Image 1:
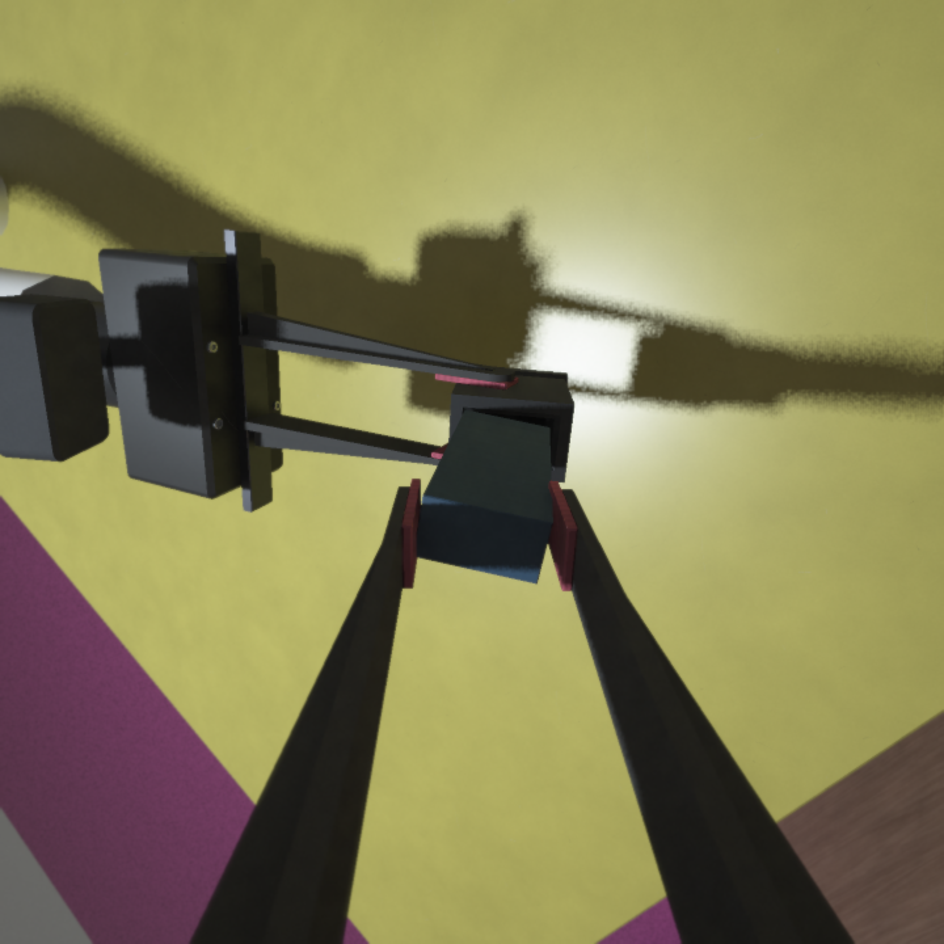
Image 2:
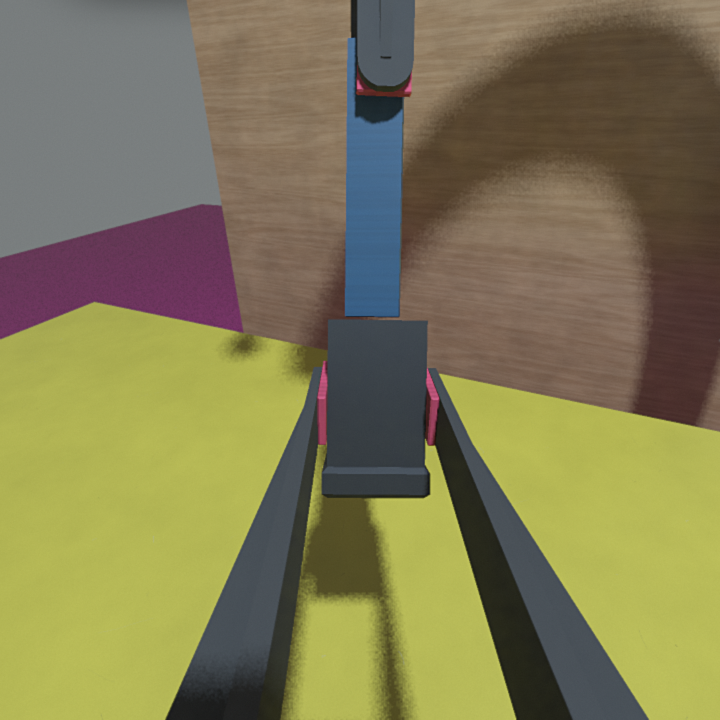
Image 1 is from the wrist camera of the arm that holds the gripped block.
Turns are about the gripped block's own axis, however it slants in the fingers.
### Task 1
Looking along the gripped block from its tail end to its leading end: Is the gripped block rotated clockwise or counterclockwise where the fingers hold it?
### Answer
Clockwise
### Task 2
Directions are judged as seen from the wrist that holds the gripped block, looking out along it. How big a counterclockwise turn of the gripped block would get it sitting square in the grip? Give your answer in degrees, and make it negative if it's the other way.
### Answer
+9.1
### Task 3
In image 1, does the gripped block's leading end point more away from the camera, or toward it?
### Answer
Away
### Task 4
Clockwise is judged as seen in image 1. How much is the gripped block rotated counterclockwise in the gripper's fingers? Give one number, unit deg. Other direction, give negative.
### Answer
-9.1
